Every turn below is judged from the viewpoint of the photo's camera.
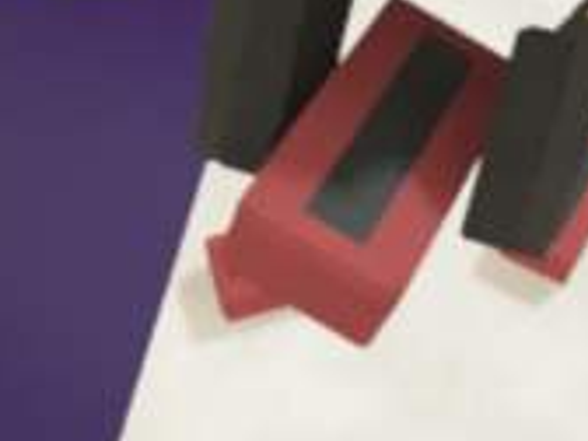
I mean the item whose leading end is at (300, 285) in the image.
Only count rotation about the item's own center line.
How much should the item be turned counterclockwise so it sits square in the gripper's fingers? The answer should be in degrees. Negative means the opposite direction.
+15

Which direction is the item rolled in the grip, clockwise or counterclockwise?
Clockwise
